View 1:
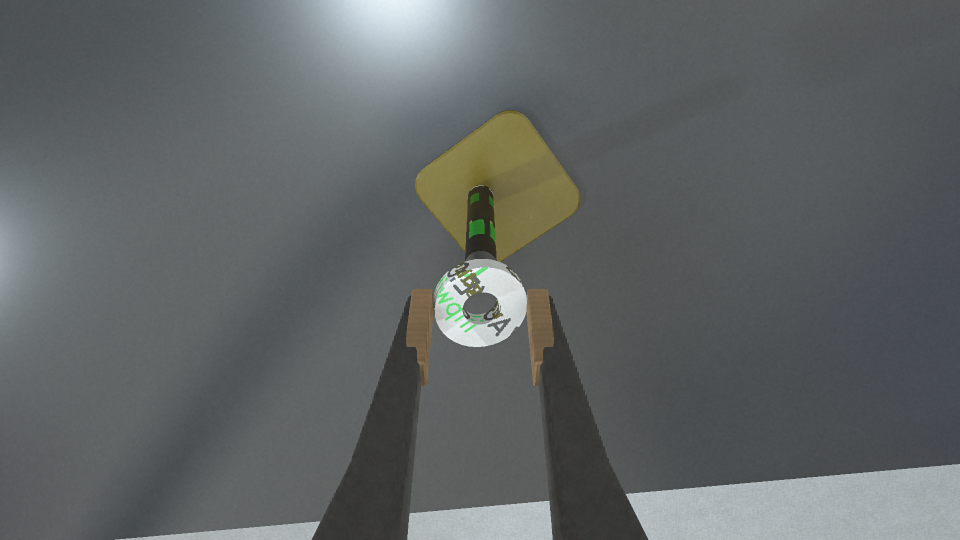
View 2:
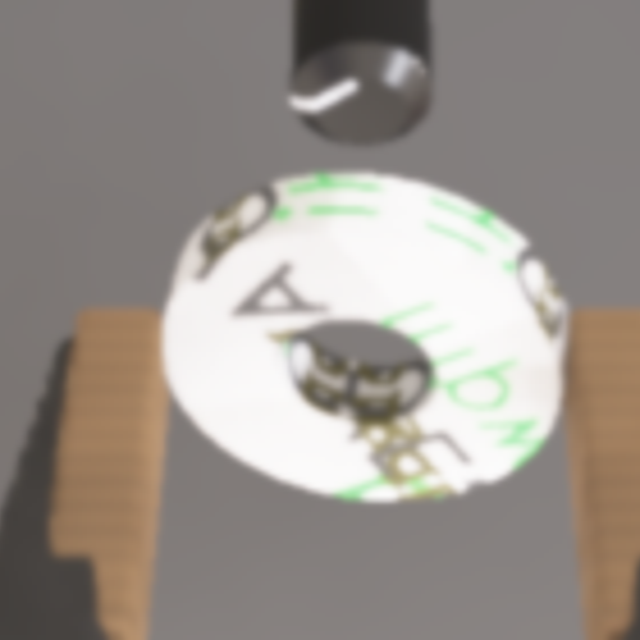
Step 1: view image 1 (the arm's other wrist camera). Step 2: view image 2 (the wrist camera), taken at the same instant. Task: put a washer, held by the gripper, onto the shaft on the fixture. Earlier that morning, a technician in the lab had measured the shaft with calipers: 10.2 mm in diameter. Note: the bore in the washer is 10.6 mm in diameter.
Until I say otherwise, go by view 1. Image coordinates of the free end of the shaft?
(480, 267)
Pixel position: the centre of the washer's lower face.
(478, 298)
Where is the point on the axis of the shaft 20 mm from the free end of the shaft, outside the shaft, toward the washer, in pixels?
(481, 301)
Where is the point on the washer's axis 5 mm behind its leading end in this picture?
(481, 308)
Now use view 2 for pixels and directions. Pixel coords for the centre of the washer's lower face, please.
(371, 312)
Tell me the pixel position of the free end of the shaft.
(361, 111)
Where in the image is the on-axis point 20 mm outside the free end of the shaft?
(361, 320)
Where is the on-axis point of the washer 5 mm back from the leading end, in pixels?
(360, 368)
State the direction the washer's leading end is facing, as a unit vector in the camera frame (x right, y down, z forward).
[0.14, -0.71, 0.69]
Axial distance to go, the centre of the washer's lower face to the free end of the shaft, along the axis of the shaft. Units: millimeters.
19.1 mm
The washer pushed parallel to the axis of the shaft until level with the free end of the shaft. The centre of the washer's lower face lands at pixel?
(370, 113)
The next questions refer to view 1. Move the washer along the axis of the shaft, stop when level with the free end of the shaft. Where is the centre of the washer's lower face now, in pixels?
(478, 267)
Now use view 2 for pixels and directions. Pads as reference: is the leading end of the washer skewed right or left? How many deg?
8.2 deg right
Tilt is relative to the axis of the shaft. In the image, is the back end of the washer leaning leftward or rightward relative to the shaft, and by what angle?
Leftward, 8.2°
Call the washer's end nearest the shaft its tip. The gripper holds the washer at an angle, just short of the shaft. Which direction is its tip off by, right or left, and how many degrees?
Right, 8.2 degrees
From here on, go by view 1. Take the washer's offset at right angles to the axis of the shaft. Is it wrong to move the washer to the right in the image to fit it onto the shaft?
No
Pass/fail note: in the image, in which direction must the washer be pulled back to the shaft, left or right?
Right
